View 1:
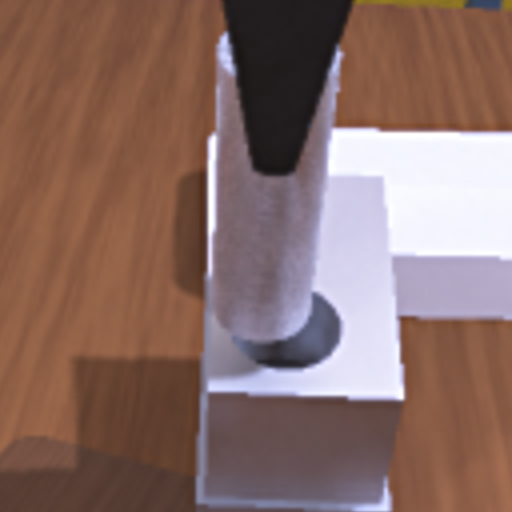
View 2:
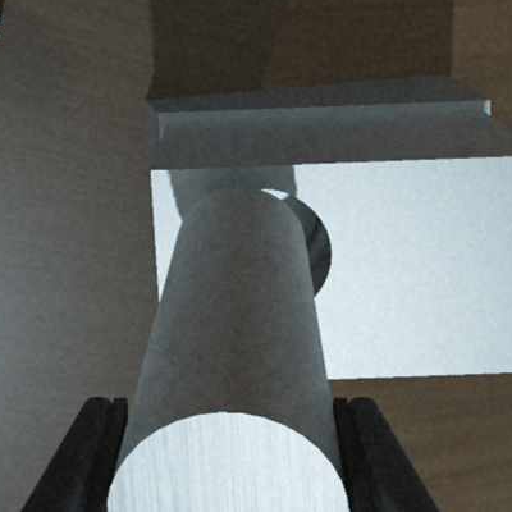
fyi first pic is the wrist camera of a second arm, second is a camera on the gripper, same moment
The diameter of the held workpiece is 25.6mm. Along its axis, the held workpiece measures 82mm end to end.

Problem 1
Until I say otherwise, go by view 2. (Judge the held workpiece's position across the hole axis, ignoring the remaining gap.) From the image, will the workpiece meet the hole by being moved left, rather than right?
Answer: No
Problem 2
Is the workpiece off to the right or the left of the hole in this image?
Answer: The left
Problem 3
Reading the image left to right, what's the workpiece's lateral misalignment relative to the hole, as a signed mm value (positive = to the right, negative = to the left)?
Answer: -4 mm
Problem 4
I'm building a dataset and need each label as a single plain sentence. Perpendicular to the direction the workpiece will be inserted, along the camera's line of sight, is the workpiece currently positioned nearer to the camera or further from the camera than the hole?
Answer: It is positioned nearer to the camera.
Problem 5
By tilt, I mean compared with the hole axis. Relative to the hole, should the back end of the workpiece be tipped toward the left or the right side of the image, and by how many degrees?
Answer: Toward the right side, 2 degrees
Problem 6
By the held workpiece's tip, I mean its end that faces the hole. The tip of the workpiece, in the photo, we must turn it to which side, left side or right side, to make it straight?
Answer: left
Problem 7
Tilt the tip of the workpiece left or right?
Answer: Left
